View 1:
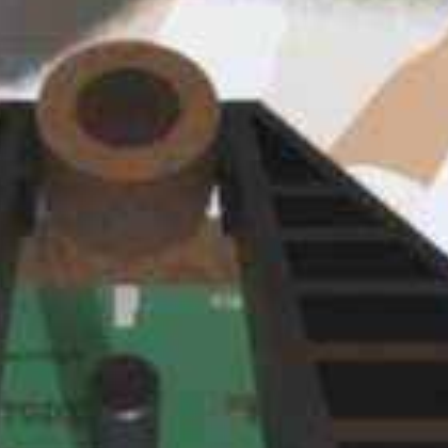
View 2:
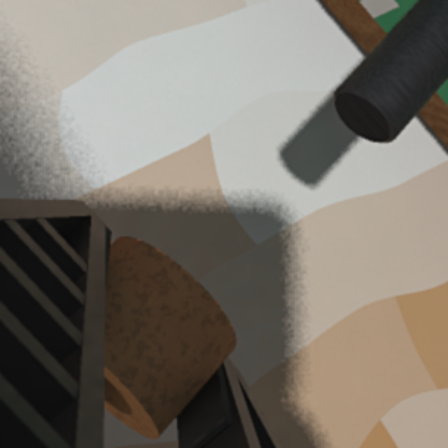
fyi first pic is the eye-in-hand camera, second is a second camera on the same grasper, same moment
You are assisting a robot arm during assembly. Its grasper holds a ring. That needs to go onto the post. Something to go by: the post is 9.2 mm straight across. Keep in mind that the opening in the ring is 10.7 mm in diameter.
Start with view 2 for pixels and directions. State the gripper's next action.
Move the ring 2.5 mm right and 6.8 mm toward the camera. Then push it straight on.
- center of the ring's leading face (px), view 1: (128, 189)
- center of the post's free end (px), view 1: (124, 383)
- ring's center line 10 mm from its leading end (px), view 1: (128, 130)
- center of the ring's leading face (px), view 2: (175, 292)
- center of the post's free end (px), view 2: (362, 118)
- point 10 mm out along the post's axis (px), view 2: (312, 173)
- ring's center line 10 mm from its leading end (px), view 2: (117, 356)
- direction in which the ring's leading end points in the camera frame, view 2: [0.66, -0.65, 0.38]
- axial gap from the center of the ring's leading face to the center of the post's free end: 29.8 mm
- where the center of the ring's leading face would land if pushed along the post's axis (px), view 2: (327, 125)
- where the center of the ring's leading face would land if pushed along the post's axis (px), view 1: (128, 331)
